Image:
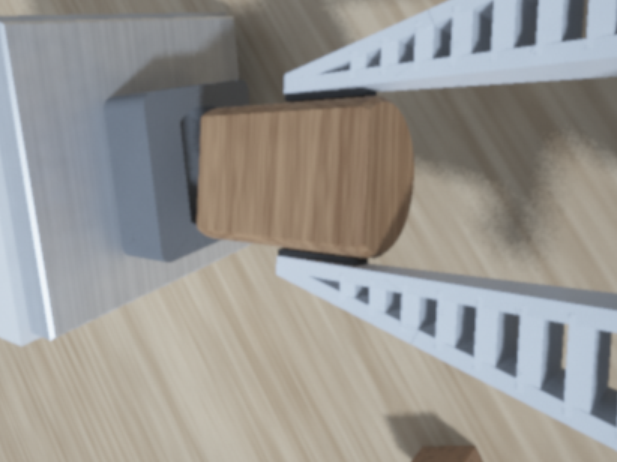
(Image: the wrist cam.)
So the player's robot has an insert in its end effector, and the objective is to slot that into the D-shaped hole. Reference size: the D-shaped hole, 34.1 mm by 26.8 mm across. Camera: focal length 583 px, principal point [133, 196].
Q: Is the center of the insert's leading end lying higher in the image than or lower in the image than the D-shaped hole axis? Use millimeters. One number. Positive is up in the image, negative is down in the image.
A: -2.0
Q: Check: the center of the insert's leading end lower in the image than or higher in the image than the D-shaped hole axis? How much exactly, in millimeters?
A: 2.0 mm lower
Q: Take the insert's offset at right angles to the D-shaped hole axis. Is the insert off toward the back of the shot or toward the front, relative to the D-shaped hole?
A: Toward the front
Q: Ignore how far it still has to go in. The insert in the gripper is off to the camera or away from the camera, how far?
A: To the camera, 8.6 mm.
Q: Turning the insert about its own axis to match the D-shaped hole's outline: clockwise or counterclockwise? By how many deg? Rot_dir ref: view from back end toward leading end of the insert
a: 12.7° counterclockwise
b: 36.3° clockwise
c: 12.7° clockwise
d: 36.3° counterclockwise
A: a
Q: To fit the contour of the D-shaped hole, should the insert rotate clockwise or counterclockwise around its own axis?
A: Counterclockwise
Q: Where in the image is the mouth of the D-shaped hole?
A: [208, 166]
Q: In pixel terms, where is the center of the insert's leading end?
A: [219, 173]
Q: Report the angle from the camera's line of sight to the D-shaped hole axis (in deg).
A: 51.1
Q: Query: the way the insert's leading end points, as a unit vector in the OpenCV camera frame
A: [-0.69, -0.05, 0.72]
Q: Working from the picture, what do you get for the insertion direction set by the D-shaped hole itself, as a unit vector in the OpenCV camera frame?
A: [-0.69, -0.05, 0.72]
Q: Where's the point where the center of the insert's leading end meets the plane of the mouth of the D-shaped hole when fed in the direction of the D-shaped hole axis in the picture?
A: [187, 172]
